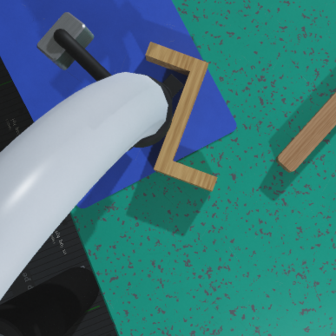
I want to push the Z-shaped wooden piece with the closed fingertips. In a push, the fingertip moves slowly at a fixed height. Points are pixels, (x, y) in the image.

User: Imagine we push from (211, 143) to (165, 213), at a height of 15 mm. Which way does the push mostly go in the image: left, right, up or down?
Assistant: down

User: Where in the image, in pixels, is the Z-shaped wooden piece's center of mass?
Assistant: (181, 117)

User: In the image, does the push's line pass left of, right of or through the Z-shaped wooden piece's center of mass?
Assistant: Right of it

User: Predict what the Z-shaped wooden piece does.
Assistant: It slides, and turns clockwise by about 25° (seen from above).
